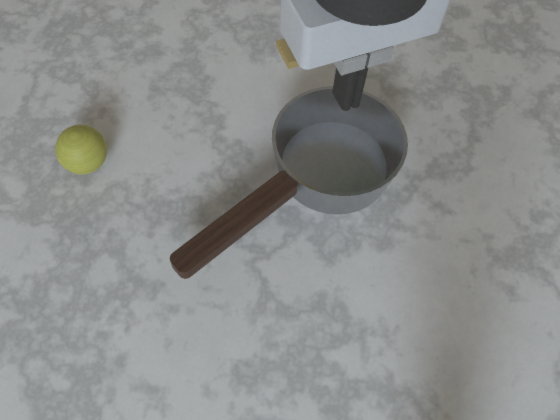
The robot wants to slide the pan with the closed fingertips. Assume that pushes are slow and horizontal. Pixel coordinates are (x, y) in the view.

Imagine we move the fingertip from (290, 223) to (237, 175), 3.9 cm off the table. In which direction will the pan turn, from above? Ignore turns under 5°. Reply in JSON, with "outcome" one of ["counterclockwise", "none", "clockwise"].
{"outcome": "clockwise"}
